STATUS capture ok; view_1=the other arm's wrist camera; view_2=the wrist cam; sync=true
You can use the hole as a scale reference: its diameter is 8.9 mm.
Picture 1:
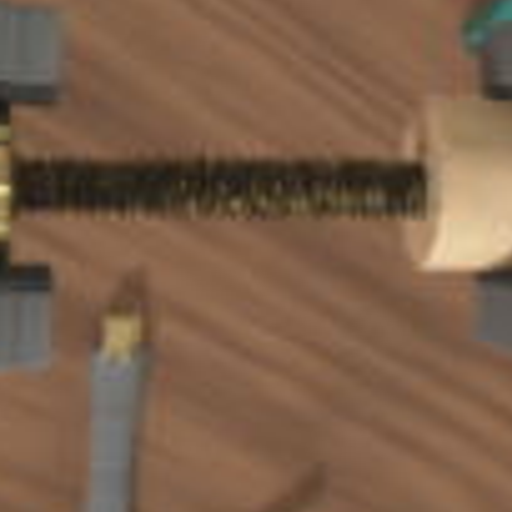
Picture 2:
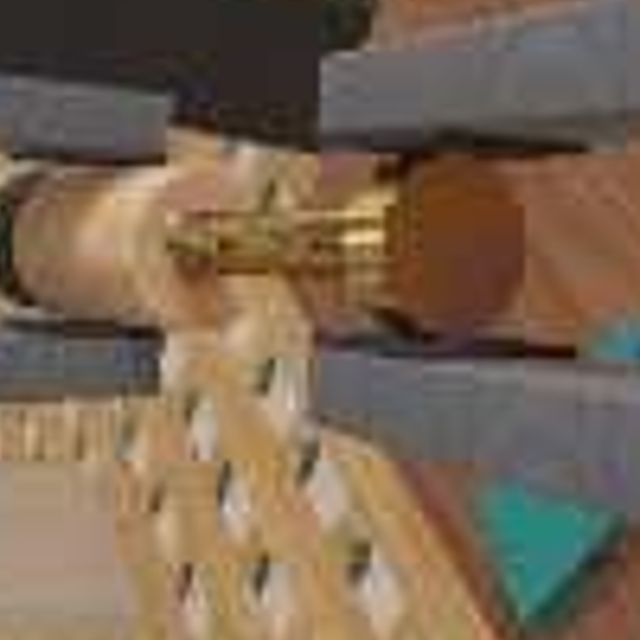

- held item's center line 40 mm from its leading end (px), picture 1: (84, 186)
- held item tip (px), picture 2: (187, 242)
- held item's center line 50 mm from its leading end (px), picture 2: (432, 245)
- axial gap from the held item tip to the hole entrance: 0.3 mm
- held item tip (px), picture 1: (423, 189)
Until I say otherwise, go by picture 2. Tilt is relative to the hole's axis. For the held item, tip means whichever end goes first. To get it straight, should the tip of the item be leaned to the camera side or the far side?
Lean it 3° to the camera side.
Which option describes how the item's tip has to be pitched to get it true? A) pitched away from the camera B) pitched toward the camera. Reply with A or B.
B
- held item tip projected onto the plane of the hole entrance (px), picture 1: (426, 189)
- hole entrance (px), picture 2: (204, 248)
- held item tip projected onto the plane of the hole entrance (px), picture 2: (186, 241)
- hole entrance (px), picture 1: (420, 182)
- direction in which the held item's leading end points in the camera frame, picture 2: [-0.57, -0.01, 0.82]
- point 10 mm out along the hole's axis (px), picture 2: (248, 251)
